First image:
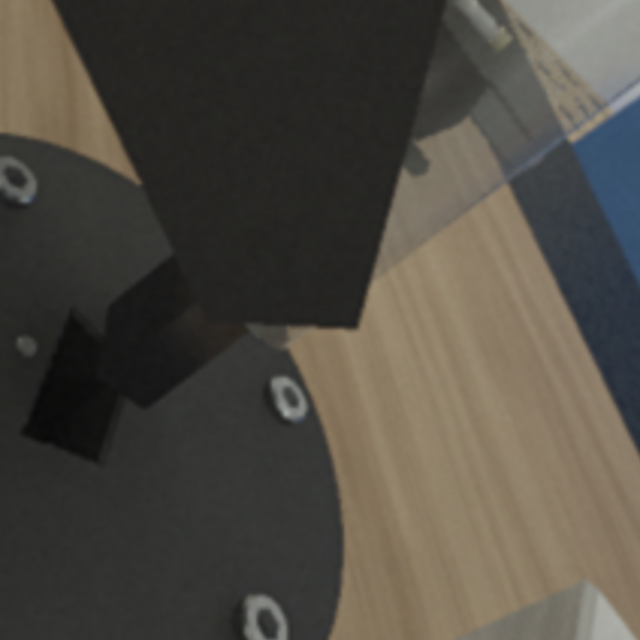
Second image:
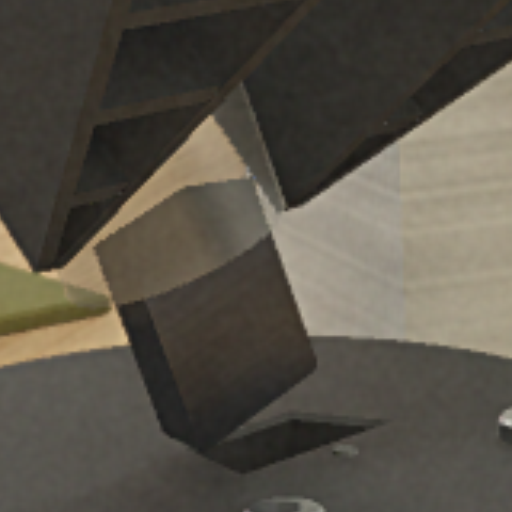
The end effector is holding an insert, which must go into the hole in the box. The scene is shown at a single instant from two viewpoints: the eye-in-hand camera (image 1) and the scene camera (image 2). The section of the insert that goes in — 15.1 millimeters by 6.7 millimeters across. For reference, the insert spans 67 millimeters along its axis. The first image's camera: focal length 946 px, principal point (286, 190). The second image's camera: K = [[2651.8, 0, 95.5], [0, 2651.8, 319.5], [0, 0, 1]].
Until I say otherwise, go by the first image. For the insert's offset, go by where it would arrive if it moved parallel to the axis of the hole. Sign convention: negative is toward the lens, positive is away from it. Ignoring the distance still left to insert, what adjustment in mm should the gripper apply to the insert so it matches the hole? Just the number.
-3.8
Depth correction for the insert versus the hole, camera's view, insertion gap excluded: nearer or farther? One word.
nearer
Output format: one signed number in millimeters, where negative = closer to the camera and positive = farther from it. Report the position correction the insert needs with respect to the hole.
-3.8
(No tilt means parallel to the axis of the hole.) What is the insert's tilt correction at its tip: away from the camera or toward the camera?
The tip needs 17° away from the camera.
